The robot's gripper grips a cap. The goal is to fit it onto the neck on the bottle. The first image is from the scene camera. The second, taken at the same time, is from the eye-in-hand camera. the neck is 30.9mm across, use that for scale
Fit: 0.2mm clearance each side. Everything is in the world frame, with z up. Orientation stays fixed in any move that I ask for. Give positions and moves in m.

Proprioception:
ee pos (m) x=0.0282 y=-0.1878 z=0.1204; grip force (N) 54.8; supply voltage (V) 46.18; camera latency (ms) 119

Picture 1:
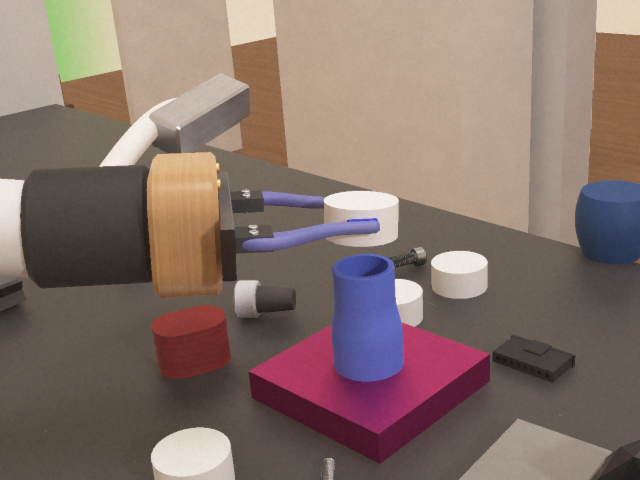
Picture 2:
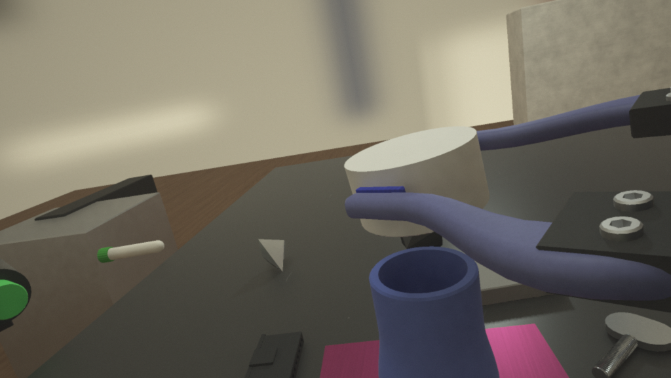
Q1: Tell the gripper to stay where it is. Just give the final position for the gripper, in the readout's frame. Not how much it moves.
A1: x=0.0282 y=-0.1878 z=0.1204
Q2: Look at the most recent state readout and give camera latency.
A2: 119 ms
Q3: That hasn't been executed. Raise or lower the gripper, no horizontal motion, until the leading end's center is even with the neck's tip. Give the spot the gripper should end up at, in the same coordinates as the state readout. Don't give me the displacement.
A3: x=0.0282 y=-0.1878 z=0.1026
